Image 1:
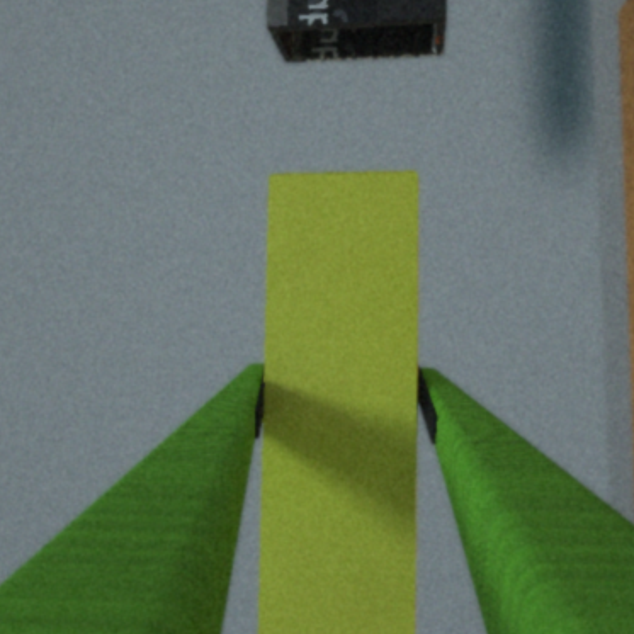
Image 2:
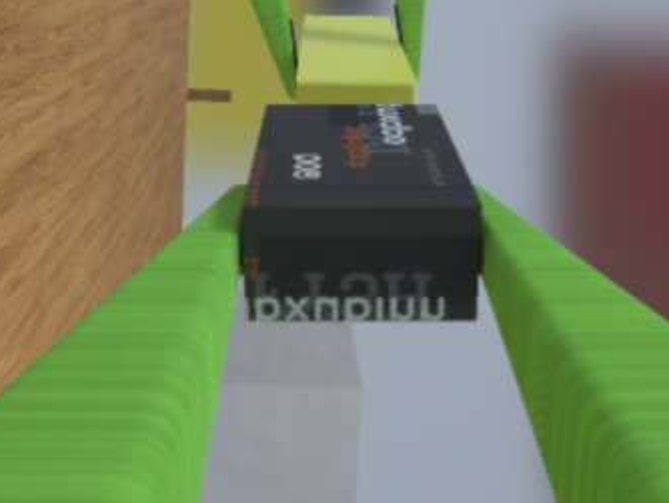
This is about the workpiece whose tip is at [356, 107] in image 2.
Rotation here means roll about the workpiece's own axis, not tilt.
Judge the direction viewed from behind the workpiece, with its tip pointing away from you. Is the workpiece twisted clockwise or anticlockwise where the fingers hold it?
Anticlockwise
